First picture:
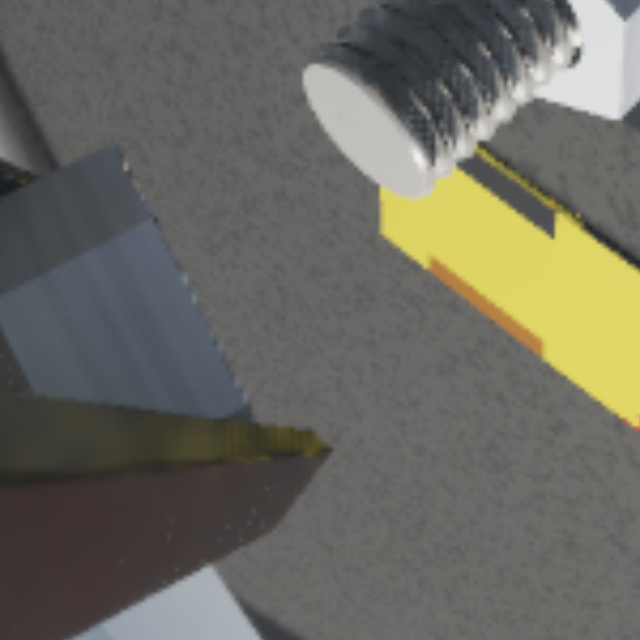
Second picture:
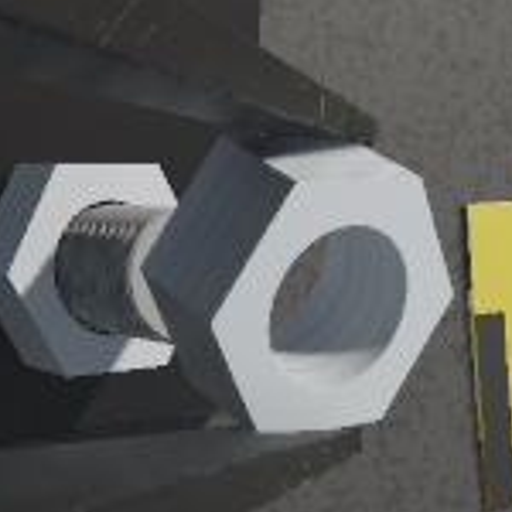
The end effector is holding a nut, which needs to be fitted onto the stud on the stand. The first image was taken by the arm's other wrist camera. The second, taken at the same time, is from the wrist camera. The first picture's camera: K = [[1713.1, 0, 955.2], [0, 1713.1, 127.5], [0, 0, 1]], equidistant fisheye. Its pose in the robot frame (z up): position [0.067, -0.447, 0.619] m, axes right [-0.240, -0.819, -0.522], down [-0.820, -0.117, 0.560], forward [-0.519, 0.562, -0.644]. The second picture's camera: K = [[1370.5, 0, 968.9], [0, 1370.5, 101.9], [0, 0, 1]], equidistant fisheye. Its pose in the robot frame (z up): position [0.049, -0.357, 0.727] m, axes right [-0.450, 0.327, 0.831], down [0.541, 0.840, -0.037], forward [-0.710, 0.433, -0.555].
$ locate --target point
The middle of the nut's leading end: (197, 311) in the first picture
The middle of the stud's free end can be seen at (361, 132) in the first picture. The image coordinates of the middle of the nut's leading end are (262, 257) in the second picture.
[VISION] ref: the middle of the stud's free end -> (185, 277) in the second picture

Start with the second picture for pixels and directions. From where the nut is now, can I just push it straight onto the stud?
No. Tilt the nut's rear end 18 degrees toward the top of the picture and 4 degrees nearer to the camera, pivoting on its leading end. Shift the nut 4 mm toward the bottom of the picture and 5 mm further from the camera. Then slide it straight on.
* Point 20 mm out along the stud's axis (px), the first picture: (228, 256)
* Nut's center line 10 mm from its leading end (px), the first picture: (108, 358)
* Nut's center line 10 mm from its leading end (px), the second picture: (306, 286)
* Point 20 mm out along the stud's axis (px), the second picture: (259, 285)
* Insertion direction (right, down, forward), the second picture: [-0.89, 0.04, 0.46]
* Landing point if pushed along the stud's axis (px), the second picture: (159, 248)
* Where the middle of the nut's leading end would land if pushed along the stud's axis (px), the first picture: (387, 133)
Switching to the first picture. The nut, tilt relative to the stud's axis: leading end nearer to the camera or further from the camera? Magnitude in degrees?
Nearer, 10 degrees
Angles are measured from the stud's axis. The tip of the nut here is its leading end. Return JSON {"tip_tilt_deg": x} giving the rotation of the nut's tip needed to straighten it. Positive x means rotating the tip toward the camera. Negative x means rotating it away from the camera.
{"tip_tilt_deg": -10}
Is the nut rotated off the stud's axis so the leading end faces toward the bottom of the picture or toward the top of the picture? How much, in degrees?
Down, 16 degrees
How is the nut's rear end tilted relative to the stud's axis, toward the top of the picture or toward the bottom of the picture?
Up
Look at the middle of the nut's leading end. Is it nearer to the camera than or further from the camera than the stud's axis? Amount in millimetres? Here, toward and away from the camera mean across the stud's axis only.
Nearer, 6 mm
